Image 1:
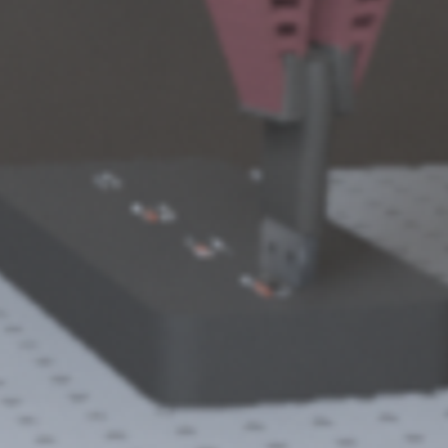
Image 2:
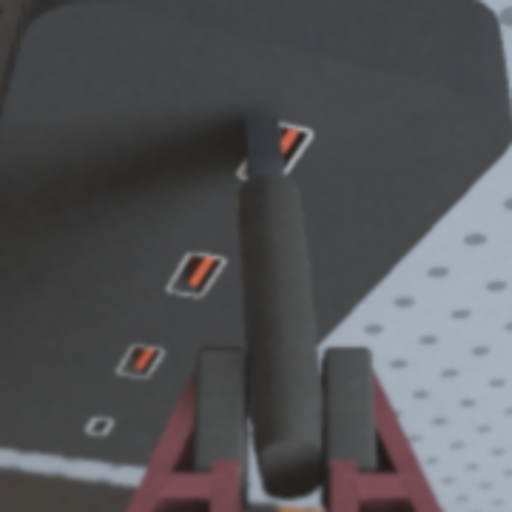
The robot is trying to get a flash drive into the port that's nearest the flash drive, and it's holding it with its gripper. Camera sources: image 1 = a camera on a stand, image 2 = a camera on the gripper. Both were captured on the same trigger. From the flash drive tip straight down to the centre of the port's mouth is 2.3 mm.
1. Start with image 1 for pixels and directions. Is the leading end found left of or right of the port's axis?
right

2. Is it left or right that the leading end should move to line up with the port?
left

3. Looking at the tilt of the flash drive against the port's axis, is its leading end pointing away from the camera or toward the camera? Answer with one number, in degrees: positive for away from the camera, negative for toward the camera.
10

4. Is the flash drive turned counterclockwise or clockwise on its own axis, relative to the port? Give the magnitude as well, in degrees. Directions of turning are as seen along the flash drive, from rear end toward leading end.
21° counterclockwise

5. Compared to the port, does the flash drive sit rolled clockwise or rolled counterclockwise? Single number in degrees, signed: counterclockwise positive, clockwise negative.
21

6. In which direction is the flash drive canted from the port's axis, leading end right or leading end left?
left

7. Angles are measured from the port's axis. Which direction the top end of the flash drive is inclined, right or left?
It is inclined to the right.

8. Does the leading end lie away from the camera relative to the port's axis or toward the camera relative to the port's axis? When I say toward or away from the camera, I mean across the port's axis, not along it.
toward
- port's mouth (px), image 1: (266, 285)
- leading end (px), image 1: (286, 276)
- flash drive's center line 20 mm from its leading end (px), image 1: (294, 183)
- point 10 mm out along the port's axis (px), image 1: (267, 236)
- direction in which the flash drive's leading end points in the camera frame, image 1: [-0.07, 0.98, 0.20]
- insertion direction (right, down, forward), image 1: [-0.02, 1.00, 0.03]
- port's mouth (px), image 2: (274, 154)
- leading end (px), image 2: (262, 149)
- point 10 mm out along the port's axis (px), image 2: (273, 216)
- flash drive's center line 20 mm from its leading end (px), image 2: (273, 268)
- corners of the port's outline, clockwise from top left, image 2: (272, 123), (310, 132), (275, 183), (240, 175)
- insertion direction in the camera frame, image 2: [0.00, -0.91, 0.41]
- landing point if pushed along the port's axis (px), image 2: (262, 135)
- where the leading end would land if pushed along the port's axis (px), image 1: (286, 288)

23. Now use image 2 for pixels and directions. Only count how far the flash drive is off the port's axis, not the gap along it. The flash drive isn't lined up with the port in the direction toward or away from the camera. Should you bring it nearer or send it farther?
Farther

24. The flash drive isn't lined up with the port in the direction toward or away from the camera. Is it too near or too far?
Too near
